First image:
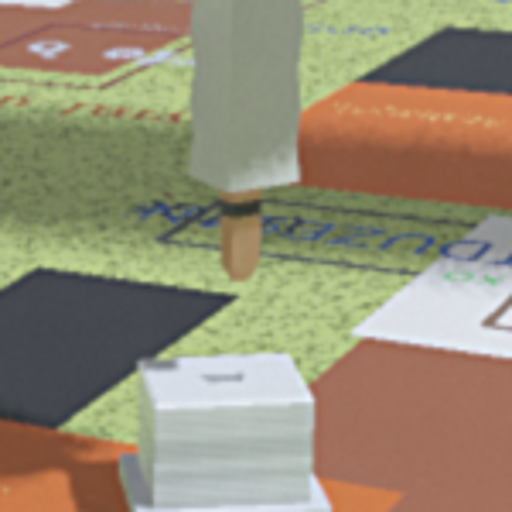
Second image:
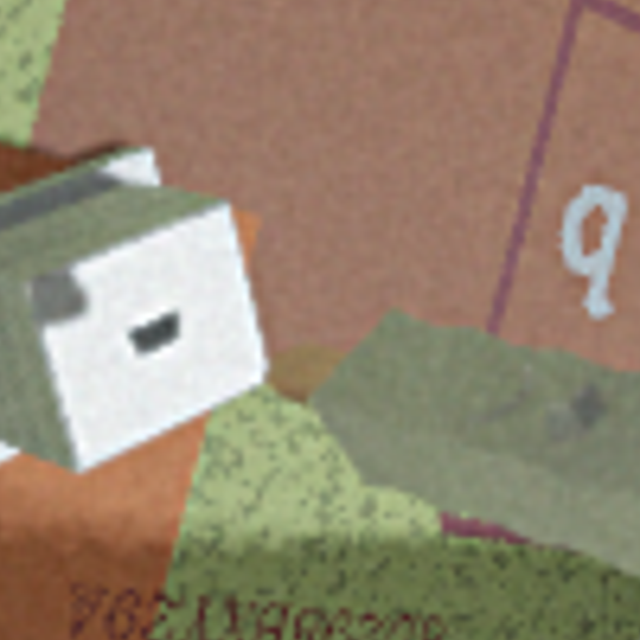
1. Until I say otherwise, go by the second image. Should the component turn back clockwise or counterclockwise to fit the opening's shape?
clockwise

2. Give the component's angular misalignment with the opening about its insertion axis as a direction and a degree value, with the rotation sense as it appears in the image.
anticlockwise 21 deg

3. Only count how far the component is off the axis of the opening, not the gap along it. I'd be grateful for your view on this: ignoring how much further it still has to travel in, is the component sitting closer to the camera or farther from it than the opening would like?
farther

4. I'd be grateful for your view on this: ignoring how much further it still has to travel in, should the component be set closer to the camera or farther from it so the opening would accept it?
closer
